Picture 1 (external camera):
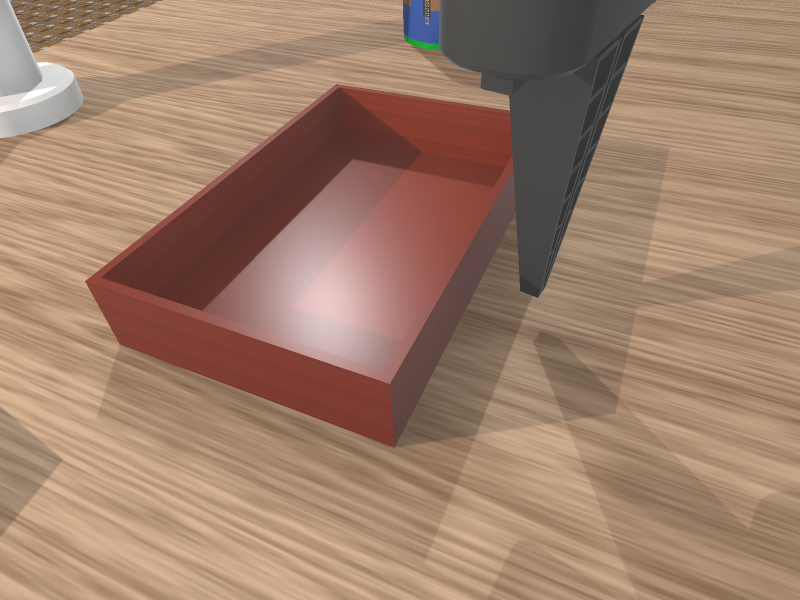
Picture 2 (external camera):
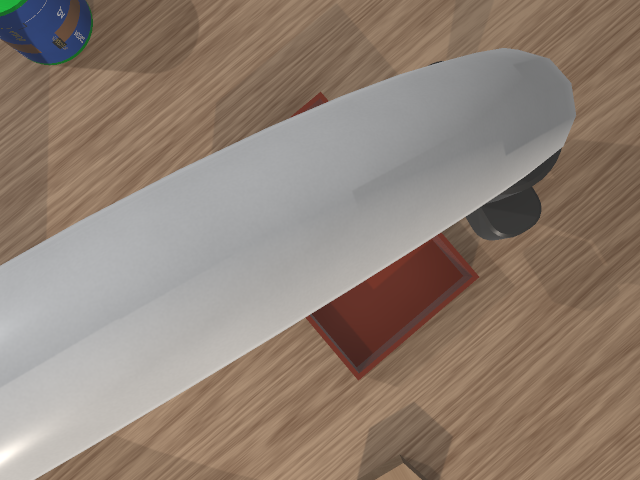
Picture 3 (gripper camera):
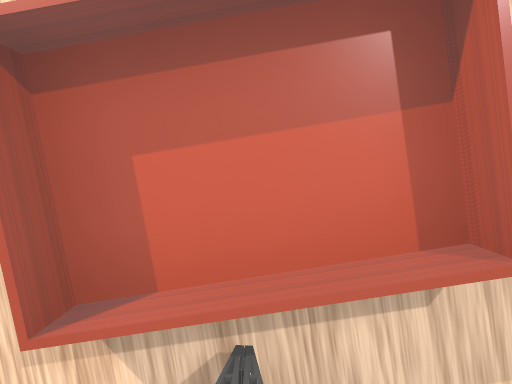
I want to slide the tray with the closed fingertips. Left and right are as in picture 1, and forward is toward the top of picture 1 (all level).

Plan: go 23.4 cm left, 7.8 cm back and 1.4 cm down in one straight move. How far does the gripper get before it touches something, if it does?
About 2.7 cm
